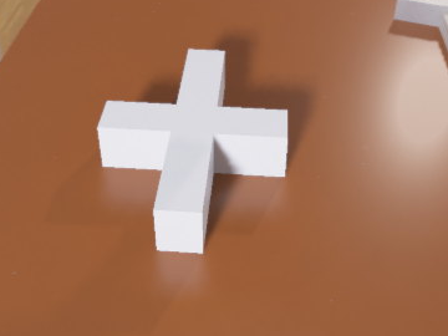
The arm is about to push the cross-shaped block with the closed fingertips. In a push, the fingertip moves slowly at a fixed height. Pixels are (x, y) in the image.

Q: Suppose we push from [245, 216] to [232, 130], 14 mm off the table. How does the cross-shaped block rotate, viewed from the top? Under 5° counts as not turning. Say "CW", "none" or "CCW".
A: CCW
